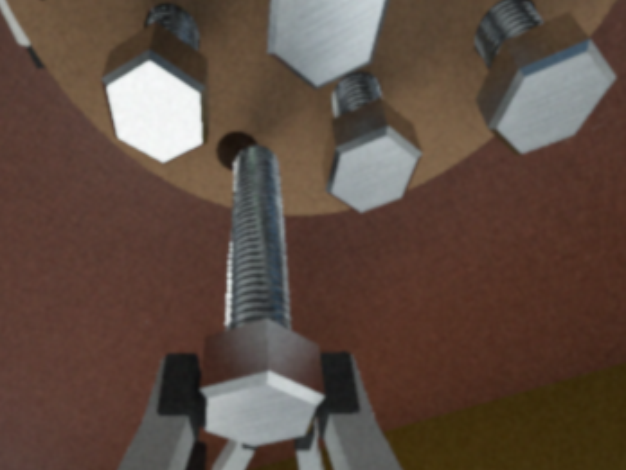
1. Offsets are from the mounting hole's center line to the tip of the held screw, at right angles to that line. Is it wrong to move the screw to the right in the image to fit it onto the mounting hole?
Yes
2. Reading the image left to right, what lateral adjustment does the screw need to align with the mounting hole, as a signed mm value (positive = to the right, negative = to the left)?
-7 mm
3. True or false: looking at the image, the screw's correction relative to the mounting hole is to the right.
False
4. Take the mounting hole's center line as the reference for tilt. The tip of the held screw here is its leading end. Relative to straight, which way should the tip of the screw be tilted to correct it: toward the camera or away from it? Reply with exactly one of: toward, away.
toward
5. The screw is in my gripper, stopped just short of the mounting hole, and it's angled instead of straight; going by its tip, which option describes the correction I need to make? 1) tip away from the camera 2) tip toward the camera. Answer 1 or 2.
2
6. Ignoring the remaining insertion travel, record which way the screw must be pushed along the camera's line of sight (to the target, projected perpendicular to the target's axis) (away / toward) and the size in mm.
Away, 5 mm
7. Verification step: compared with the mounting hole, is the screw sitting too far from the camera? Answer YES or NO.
NO
